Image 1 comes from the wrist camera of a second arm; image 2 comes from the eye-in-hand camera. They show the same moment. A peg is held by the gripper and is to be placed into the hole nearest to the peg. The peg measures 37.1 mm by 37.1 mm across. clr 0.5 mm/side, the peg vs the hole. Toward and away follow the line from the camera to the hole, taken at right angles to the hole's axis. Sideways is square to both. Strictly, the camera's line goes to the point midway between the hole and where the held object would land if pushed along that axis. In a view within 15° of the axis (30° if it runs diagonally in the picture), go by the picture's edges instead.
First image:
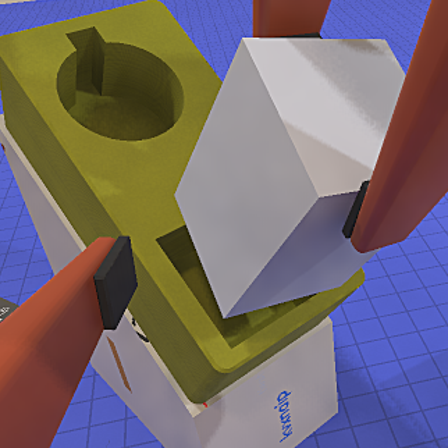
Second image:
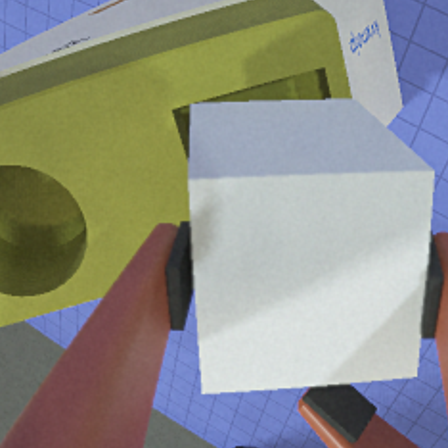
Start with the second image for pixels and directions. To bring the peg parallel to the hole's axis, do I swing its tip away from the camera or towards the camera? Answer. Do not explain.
towards
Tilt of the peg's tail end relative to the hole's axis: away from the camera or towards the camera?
towards
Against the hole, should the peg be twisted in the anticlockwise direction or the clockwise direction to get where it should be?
anticlockwise
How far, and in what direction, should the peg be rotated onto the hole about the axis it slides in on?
14 degrees counterclockwise
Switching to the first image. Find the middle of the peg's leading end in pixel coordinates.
(259, 242)
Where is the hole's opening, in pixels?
(246, 263)
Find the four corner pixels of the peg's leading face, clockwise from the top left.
(174, 195), (289, 178), (340, 286), (223, 318)
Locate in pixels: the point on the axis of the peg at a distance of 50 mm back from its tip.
(341, 128)
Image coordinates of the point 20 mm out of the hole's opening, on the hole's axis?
(265, 232)
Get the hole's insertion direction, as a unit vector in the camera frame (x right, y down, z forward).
[-0.36, 0.41, 0.84]
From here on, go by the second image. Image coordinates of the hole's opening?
(267, 158)
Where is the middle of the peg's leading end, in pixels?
(274, 179)
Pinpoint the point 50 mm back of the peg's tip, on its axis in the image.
(307, 270)
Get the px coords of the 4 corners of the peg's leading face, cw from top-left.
(190, 103), (354, 99), (350, 249), (197, 257)
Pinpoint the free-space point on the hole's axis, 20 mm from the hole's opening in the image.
(278, 190)
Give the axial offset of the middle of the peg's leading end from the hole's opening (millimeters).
13.9 mm
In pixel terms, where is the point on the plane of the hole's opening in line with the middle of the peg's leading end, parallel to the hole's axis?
(266, 158)
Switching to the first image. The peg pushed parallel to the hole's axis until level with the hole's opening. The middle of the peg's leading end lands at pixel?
(247, 262)
